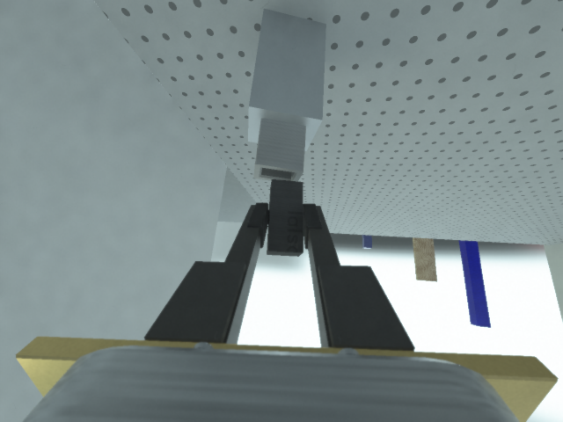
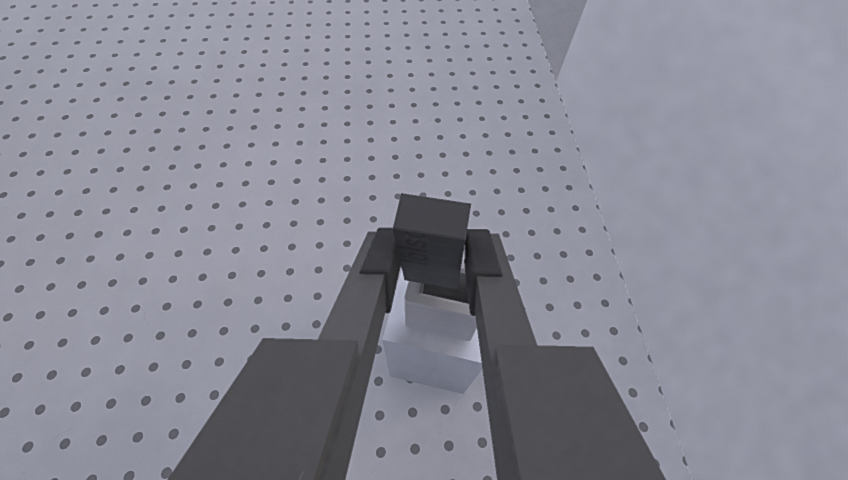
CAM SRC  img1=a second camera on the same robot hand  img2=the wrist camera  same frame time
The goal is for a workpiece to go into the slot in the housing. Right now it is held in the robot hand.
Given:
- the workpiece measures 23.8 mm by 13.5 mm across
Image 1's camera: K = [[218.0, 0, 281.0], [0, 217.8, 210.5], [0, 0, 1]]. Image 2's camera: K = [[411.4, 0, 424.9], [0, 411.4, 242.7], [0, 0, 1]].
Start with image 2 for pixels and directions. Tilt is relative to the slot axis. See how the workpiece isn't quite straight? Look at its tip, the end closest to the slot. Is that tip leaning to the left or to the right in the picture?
Right

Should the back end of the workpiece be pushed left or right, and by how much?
Right, 3°

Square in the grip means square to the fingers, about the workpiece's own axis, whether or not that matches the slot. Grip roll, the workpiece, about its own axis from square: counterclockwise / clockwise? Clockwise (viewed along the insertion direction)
Clockwise

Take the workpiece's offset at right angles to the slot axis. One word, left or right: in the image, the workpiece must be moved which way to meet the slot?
right

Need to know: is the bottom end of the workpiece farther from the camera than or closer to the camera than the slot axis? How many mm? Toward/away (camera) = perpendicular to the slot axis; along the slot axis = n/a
1.9 mm farther

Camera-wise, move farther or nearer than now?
Nearer

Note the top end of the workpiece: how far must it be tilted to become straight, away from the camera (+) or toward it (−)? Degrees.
6°
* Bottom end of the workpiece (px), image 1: (286, 184)
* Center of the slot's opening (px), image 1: (277, 175)
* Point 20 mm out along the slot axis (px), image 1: (274, 199)
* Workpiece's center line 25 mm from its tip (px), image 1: (285, 214)
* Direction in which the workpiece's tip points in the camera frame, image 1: [0.03, -0.93, 0.36]
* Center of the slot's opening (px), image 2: (448, 283)
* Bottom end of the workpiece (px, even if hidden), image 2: (433, 270)
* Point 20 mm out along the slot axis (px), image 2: (452, 264)
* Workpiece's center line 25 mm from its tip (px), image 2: (433, 249)
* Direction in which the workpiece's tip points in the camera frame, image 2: [0.03, 0.39, 0.92]
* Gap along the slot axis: 6.1 mm
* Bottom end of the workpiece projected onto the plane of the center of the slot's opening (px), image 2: (432, 276)
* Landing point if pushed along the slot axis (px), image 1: (286, 177)
